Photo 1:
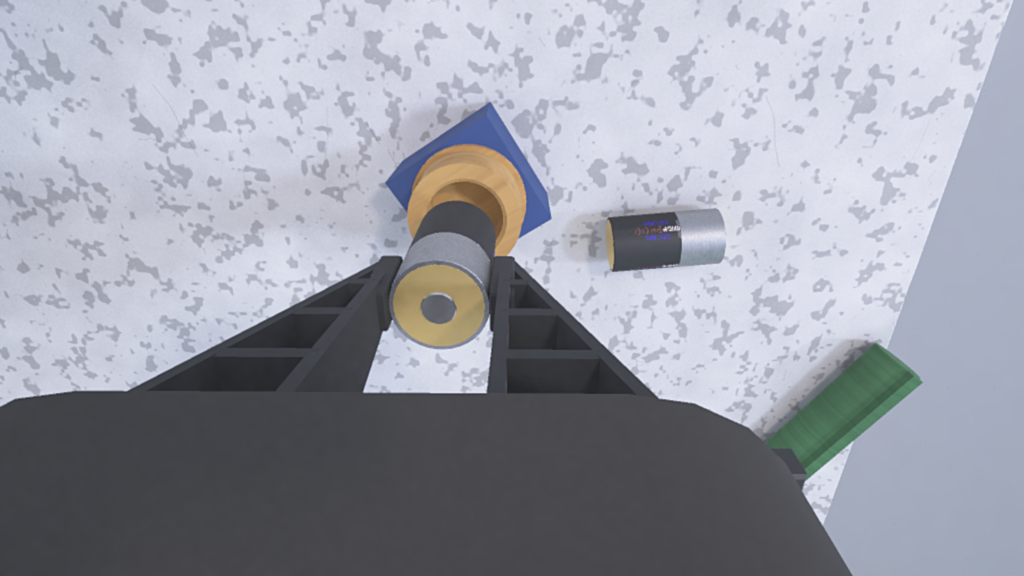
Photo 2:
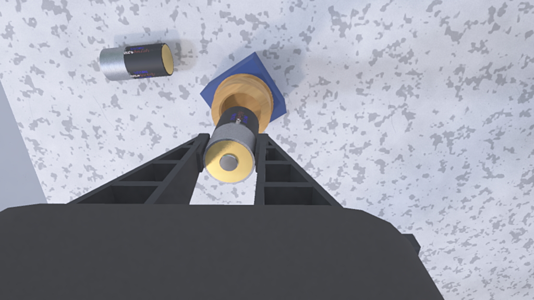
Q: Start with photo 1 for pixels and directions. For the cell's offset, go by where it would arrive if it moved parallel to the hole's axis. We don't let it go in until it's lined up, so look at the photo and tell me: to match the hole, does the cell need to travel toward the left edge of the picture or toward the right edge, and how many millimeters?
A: Toward the right edge, 0.9 mm

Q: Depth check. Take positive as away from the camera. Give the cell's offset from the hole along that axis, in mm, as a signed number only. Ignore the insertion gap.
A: -0.8

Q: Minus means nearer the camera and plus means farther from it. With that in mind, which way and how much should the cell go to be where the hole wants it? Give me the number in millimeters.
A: +0.8 mm

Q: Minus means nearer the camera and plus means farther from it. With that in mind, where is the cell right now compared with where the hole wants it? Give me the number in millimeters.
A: -0.8 mm
